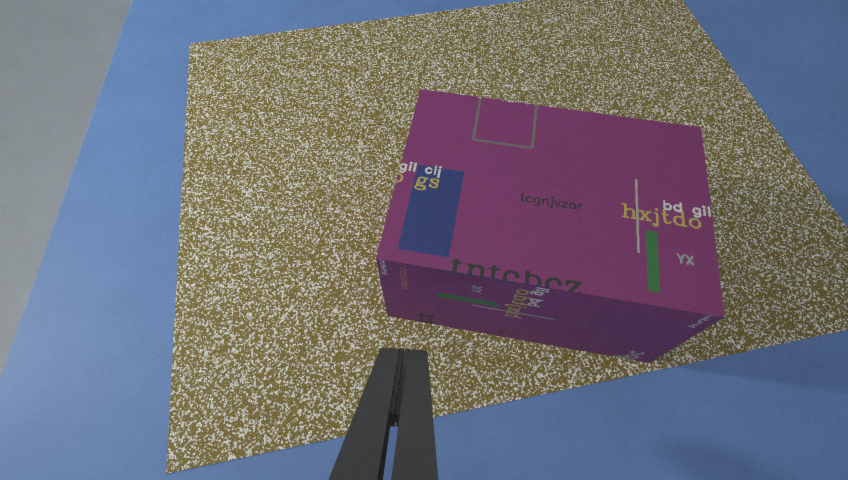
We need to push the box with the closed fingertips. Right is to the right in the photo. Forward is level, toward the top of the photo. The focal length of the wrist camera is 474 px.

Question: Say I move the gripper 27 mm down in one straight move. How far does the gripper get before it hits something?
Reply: All the way

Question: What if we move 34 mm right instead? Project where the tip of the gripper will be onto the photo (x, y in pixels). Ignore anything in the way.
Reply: (497, 354)

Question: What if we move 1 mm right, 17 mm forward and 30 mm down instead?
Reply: (409, 335)

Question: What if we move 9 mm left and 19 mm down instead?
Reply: (383, 366)
